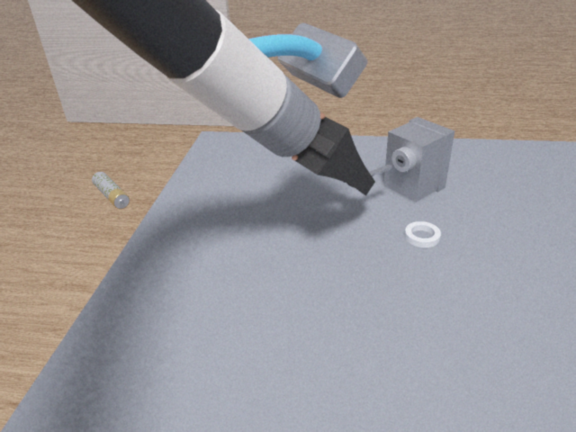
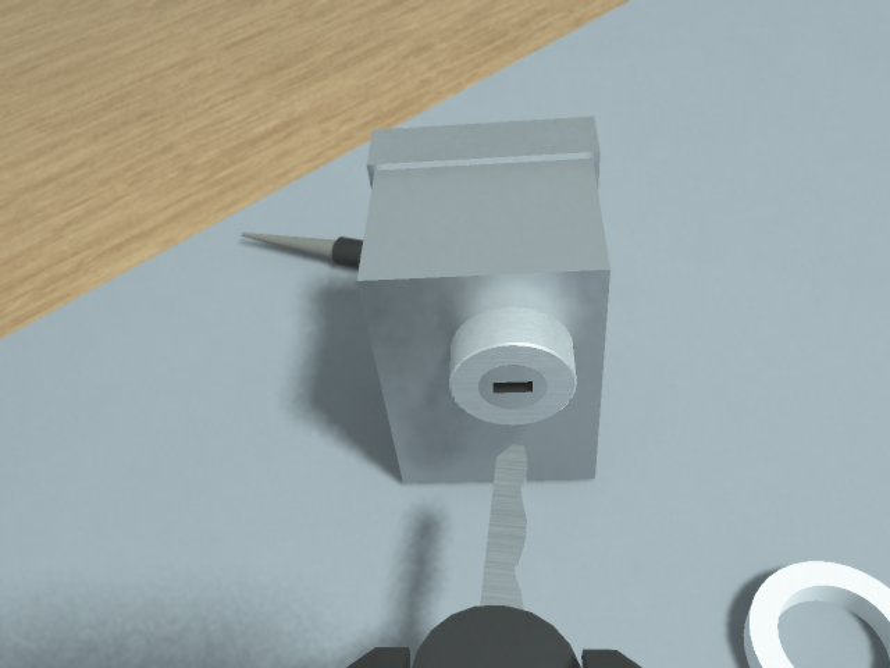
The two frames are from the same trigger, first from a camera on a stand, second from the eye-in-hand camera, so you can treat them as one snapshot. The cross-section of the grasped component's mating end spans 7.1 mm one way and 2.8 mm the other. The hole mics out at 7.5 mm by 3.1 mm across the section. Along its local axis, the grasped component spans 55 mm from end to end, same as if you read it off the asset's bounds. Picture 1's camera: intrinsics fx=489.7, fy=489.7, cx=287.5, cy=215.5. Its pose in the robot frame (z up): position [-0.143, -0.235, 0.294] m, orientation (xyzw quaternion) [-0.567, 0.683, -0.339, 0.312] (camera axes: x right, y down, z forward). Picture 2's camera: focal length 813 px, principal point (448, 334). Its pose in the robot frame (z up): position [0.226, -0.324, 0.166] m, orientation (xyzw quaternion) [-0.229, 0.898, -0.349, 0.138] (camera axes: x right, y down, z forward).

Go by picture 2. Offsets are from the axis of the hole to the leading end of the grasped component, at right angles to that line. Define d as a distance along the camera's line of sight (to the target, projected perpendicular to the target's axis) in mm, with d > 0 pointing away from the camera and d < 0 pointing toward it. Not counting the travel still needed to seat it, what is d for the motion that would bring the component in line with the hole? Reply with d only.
-0.7
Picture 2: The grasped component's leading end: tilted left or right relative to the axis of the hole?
Right
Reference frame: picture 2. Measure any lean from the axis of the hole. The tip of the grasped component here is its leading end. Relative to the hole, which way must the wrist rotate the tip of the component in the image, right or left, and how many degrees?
Left, 6 degrees
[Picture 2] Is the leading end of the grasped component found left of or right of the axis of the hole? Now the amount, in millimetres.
Right, 0.6 mm
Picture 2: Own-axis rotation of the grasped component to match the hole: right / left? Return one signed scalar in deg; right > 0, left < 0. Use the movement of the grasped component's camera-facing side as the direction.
-2
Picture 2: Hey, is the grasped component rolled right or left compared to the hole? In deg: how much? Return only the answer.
Right, 2°
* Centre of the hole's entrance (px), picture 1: (400, 161)
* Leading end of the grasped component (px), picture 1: (391, 166)
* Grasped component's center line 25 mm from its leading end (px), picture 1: (372, 174)
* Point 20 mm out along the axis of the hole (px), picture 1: (387, 167)
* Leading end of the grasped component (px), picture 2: (517, 449)
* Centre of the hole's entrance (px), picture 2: (512, 387)
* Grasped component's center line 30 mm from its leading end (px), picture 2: (503, 609)
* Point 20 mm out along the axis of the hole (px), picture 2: (515, 476)
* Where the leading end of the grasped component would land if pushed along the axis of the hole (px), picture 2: (515, 389)
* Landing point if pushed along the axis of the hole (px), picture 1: (401, 162)
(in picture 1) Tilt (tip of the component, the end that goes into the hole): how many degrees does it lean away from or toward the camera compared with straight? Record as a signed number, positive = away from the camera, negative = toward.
-4°
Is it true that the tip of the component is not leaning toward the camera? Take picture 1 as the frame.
No
